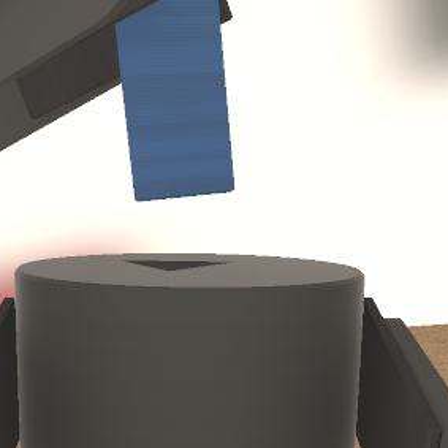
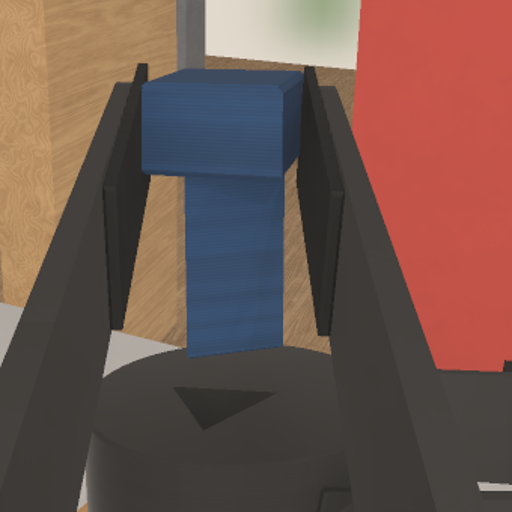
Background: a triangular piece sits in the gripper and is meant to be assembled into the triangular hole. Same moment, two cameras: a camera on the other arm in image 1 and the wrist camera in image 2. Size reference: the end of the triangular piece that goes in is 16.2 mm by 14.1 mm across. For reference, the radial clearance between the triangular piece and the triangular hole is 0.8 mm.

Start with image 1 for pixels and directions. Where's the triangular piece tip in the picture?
x=173, y=198
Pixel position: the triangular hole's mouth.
x=174, y=264
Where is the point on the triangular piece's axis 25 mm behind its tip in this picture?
x=155, y=23
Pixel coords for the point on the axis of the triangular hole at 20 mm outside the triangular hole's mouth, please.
x=175, y=132
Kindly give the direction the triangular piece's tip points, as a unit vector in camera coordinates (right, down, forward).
[0.10, 0.97, 0.21]
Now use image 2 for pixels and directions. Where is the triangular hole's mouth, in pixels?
x=218, y=402
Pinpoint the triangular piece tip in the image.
x=227, y=341
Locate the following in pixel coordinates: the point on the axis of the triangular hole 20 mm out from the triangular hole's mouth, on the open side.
x=213, y=286
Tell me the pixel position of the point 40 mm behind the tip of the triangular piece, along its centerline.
x=226, y=106
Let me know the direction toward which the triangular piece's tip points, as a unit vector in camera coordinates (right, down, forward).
[0.01, 0.98, 0.20]
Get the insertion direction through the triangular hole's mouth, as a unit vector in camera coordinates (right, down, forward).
[0.04, 0.99, 0.10]
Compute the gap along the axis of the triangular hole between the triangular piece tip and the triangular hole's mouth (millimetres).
10.2 mm
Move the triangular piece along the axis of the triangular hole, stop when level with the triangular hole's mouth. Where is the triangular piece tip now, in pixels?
x=229, y=400
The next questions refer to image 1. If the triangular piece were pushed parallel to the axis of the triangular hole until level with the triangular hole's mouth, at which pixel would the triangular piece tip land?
x=173, y=265
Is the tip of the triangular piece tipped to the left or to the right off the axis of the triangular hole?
right
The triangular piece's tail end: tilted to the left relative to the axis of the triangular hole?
yes
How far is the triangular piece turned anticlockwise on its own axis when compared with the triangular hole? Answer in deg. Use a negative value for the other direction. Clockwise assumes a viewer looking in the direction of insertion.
-33
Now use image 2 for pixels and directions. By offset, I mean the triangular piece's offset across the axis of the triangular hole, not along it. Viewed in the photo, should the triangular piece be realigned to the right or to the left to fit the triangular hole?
Left
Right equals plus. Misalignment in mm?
2.0 mm
